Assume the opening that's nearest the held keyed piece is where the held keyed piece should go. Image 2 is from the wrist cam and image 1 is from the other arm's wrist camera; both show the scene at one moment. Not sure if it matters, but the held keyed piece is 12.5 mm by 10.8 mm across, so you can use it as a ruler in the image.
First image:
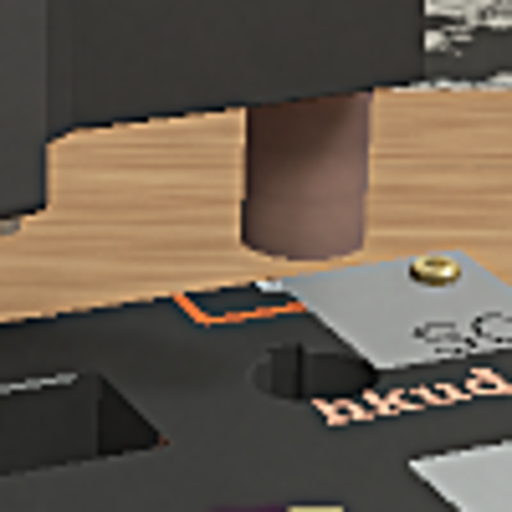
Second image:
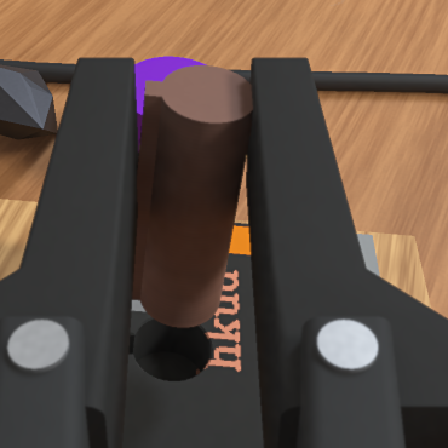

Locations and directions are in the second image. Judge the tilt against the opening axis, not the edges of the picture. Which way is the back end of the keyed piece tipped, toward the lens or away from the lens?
Away from the lens
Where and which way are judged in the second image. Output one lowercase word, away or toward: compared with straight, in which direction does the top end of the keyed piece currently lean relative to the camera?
away
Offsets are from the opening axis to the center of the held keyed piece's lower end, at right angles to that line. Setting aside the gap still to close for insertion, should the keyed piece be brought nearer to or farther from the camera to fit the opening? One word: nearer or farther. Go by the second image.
farther
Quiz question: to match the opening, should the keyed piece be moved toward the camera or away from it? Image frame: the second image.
Away from it
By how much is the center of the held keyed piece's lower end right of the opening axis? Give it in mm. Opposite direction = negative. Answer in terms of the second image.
0.0
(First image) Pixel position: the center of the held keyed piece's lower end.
[302, 238]
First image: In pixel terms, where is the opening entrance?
[314, 375]
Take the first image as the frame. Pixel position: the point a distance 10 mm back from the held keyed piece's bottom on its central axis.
[308, 128]
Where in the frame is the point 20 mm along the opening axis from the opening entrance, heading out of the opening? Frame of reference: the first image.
[320, 159]
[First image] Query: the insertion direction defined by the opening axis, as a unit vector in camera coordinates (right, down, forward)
[-0.04, 0.98, 0.21]
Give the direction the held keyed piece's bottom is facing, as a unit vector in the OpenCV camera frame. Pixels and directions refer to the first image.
[-0.06, 0.98, 0.19]
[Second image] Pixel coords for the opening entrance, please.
[171, 346]
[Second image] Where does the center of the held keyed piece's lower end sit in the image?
[179, 295]
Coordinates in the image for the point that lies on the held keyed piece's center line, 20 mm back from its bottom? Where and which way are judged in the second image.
[195, 182]
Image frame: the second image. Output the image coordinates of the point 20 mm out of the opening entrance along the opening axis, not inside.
[186, 250]
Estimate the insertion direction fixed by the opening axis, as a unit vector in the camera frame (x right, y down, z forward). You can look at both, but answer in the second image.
[-0.11, 0.79, 0.61]
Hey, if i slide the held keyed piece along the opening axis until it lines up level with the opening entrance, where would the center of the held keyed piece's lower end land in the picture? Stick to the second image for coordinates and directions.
[170, 355]
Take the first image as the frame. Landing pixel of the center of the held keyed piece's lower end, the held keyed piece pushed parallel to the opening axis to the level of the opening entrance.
[298, 377]
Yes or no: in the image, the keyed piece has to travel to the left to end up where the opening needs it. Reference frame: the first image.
No
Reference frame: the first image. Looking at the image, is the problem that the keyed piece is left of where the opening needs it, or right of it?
It's left of it.
